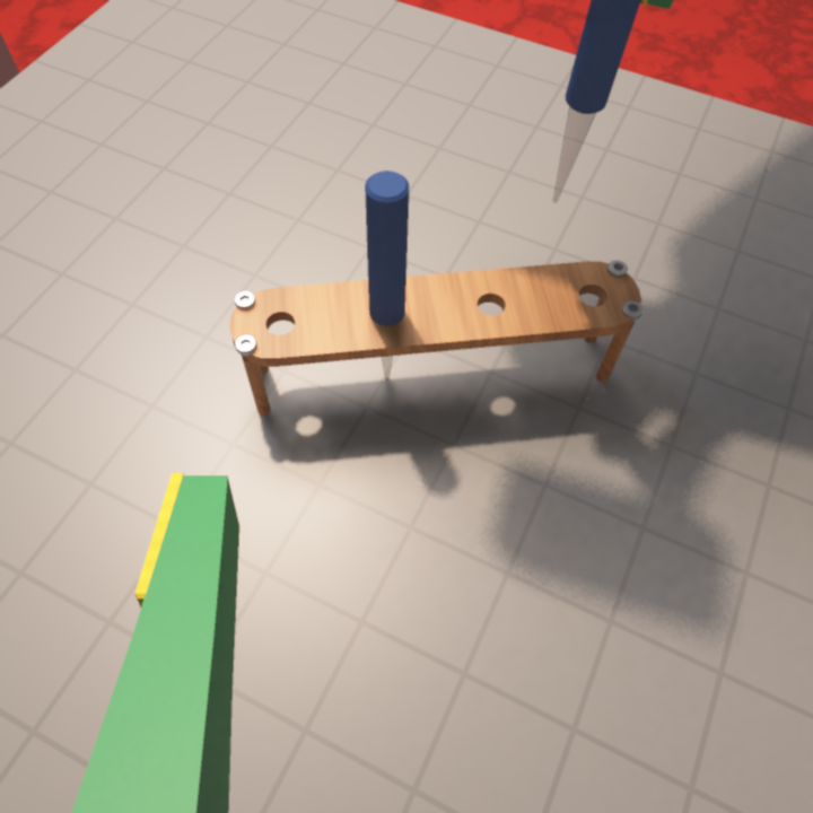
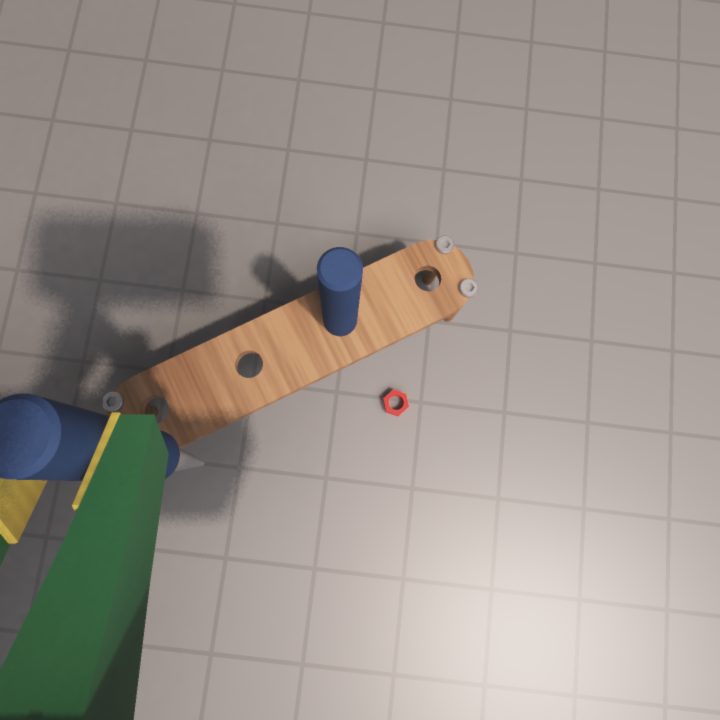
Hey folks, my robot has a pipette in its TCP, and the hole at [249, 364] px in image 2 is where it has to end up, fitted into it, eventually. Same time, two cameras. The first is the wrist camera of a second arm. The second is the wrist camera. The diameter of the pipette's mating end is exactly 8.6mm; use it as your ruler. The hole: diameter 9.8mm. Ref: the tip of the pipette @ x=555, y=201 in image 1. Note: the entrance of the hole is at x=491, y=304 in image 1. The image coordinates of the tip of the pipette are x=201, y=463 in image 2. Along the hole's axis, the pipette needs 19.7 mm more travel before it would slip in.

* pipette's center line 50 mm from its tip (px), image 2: x=140, y=454
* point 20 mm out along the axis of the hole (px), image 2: x=239, y=353
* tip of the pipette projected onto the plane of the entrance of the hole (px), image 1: x=544, y=242
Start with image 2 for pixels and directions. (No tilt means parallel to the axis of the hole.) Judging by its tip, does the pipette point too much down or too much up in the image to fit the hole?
down
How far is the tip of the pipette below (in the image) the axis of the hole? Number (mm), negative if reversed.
34
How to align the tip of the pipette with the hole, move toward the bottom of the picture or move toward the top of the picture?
up
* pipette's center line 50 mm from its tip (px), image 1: x=593, y=73
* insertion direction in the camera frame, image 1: [-0.02, 0.52, 0.86]
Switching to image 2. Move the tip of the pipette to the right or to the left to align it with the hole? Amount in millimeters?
right, 10 mm
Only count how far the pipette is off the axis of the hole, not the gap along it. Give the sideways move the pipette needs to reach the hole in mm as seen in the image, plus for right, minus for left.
+10 mm
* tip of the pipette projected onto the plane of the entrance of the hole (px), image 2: x=215, y=462
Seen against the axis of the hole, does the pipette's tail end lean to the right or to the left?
left
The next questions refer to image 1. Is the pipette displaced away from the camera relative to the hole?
Yes
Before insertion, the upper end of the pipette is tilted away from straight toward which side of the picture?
Right
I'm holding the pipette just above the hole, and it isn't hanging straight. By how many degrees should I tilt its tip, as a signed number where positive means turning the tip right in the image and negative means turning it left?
2°
